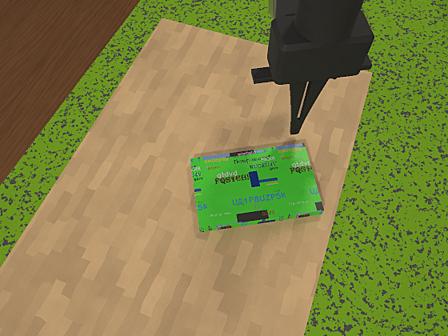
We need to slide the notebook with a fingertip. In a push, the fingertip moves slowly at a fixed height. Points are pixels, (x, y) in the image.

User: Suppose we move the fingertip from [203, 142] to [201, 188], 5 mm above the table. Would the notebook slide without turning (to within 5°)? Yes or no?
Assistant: No
